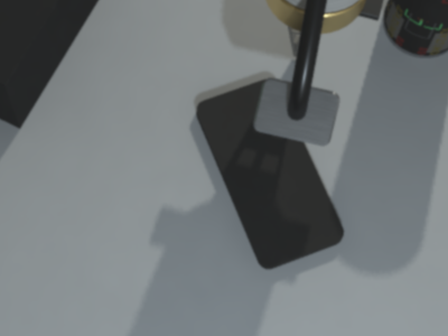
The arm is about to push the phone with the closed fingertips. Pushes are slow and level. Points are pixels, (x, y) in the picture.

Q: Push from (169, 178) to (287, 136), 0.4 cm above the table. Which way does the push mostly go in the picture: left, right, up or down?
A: right

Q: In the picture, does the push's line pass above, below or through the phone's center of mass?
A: Above it

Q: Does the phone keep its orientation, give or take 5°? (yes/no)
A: no
